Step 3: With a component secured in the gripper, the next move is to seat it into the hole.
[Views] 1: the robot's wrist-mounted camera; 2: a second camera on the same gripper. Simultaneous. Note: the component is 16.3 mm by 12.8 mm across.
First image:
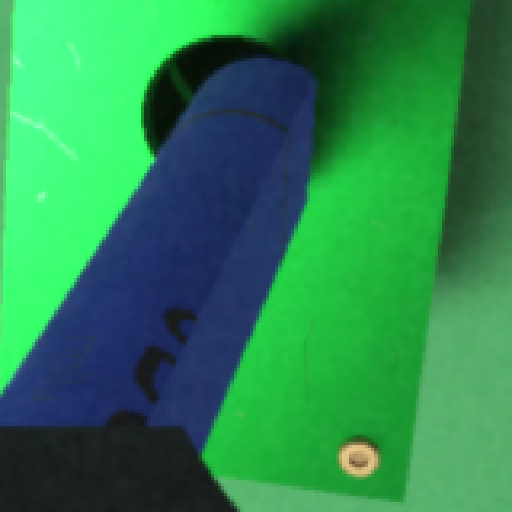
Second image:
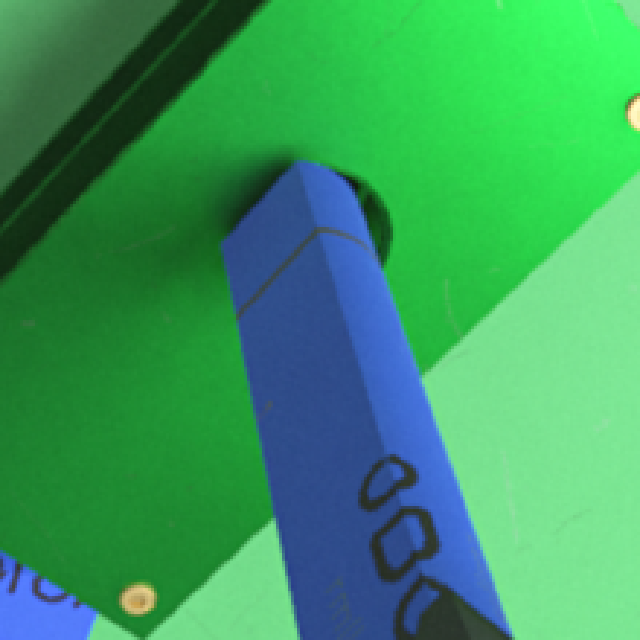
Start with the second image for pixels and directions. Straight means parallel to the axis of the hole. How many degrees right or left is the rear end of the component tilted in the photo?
4° right.
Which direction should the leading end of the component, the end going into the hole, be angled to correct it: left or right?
right
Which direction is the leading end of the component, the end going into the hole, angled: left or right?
left
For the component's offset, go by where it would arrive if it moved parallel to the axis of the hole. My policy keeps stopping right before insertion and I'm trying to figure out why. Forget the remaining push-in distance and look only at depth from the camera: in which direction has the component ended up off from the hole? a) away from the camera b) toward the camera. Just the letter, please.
b
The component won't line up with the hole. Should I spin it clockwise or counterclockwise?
Spin it 3° clockwise.
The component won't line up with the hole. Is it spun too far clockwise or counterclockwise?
It's spun 3° too far counterclockwise.
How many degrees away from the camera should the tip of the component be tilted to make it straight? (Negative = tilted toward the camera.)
5°
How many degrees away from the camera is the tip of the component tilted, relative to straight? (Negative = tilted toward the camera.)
-5°
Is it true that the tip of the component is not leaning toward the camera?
No
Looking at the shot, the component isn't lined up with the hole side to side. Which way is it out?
Left
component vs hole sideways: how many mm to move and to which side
2 mm, right
